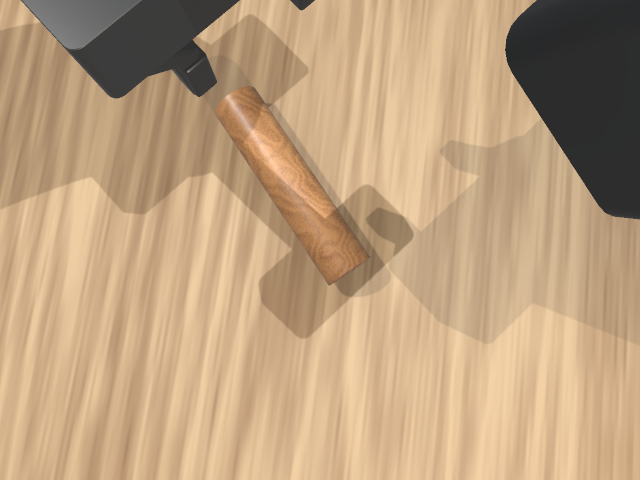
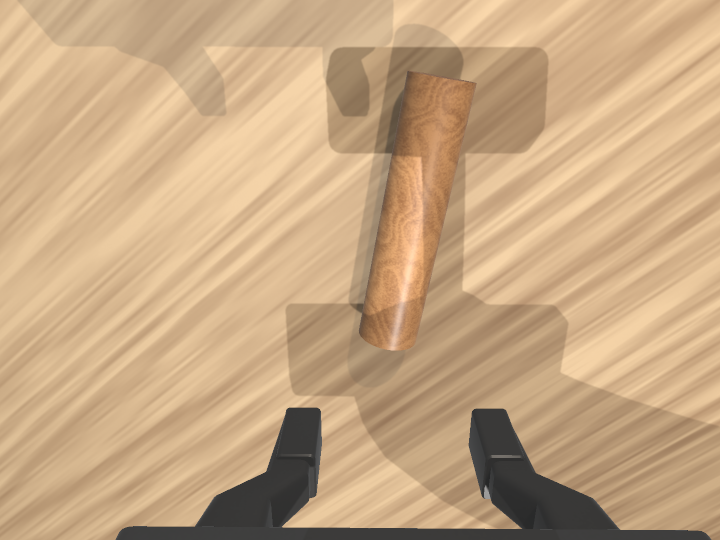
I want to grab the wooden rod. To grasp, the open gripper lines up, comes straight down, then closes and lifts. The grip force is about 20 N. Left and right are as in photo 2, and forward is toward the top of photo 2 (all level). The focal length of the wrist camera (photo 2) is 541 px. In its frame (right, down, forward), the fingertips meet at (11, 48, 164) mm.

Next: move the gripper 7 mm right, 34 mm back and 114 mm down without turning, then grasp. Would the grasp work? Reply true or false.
true

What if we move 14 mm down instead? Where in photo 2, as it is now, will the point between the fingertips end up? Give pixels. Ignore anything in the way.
(393, 399)

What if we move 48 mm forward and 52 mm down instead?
(391, 225)

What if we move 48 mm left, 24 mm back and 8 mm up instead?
(239, 509)

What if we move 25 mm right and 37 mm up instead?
(506, 529)

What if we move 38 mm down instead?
(390, 360)

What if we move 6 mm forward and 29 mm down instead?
(391, 358)
